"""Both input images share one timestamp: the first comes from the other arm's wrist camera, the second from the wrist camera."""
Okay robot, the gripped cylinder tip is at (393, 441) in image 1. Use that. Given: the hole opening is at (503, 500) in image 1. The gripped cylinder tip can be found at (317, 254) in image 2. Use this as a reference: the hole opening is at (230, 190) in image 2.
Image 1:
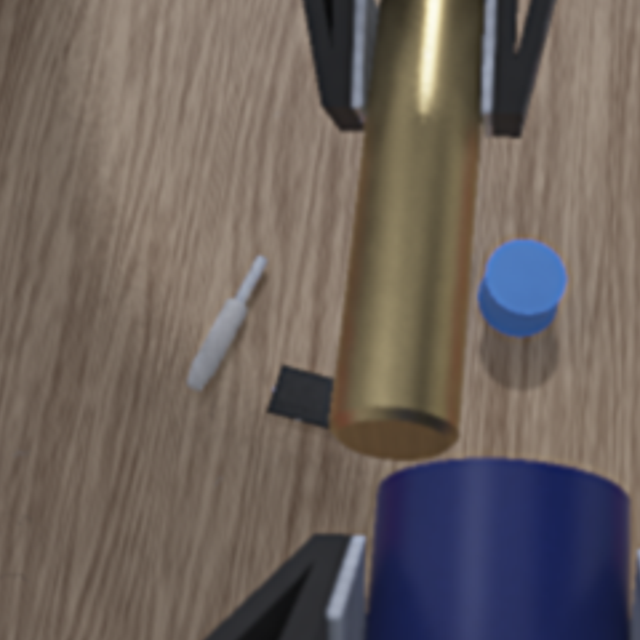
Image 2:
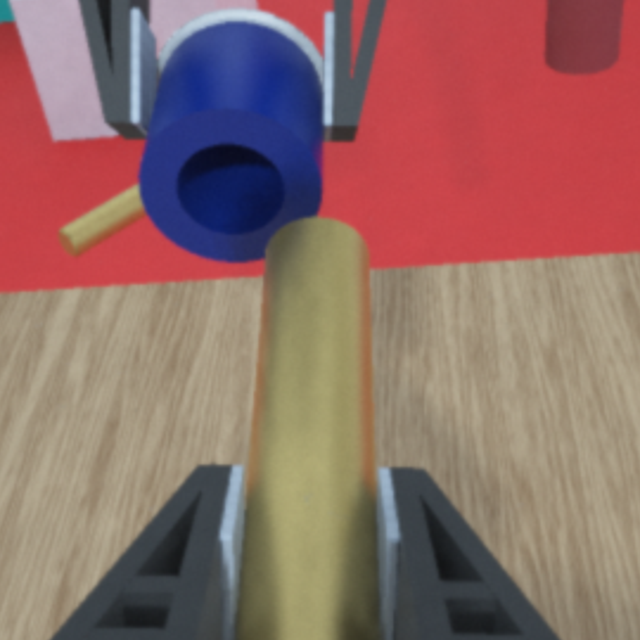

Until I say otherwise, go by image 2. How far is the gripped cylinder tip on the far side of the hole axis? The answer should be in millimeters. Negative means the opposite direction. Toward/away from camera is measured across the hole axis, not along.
5

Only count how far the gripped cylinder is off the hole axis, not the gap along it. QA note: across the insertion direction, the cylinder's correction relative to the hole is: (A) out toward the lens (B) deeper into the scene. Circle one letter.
A

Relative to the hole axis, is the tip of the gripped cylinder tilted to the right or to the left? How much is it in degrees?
0°

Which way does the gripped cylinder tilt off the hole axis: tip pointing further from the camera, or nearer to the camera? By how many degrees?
1° nearer
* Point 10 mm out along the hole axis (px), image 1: (506, 423)
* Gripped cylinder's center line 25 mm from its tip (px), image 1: (409, 271)
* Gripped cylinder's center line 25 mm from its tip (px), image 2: (314, 365)
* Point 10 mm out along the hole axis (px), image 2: (226, 227)
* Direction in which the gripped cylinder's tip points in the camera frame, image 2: [0.03, -0.73, 0.68]
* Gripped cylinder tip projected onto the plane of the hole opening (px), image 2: (317, 220)
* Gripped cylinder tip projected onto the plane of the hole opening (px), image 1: (387, 508)
